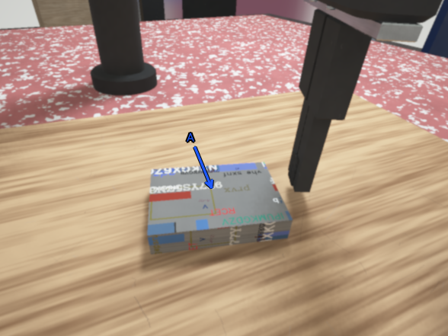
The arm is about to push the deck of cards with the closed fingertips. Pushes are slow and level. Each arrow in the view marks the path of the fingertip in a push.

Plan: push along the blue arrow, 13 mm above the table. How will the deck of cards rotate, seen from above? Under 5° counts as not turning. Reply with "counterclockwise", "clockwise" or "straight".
straight
